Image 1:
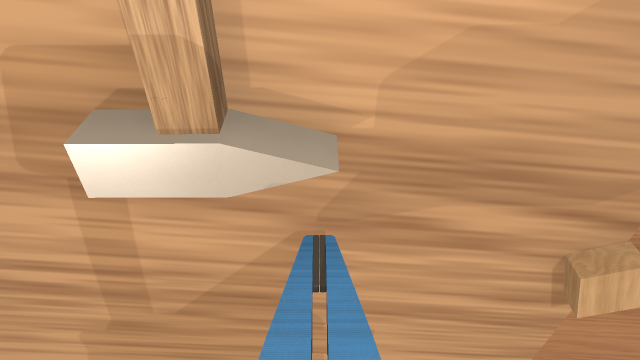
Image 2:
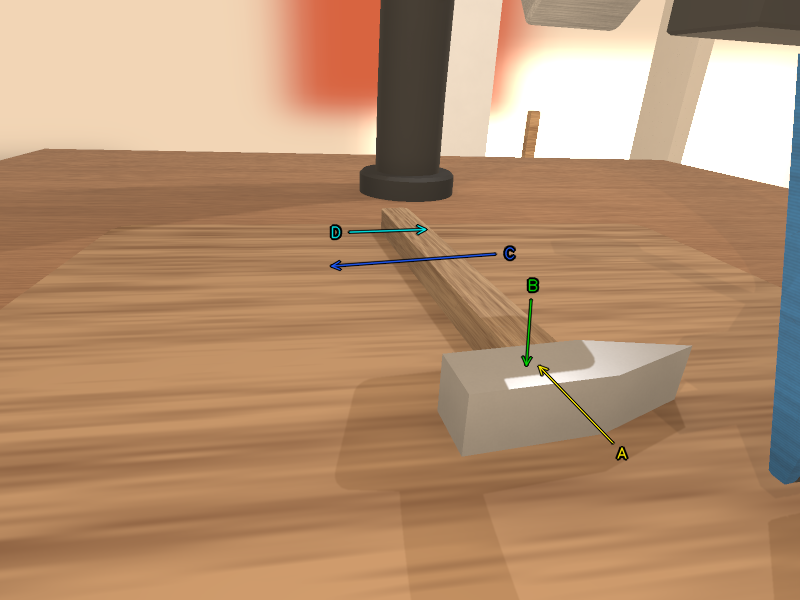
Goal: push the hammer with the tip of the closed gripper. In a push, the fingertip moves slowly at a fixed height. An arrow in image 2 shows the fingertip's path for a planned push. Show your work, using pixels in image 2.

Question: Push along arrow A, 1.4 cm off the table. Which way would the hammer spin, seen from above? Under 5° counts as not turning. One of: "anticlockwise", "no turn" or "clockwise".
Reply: Center of mass: (528, 364)
Path: (612, 442) to (539, 366)
Looking along the push, its line passes 0.1 cm left of the center of mass.
That leaves almost no lever to turn it.
Answer: no turn
